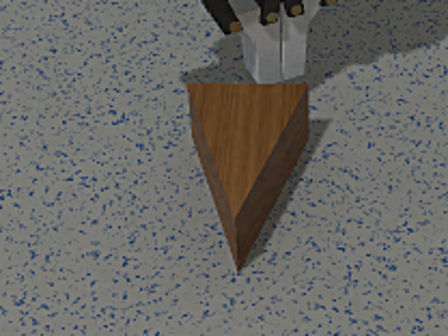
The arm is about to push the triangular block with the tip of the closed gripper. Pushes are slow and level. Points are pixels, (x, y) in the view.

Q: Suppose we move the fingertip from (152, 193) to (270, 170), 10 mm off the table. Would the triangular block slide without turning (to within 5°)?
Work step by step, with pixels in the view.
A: In the view, it goes mostly right.
The center of mass is at (245, 153). Projected to the push's height, it's at (245, 160).
The push's line passes below the center of mass.
Pushing right, below the center of mass, turns it counterclockwise.
Answer: No
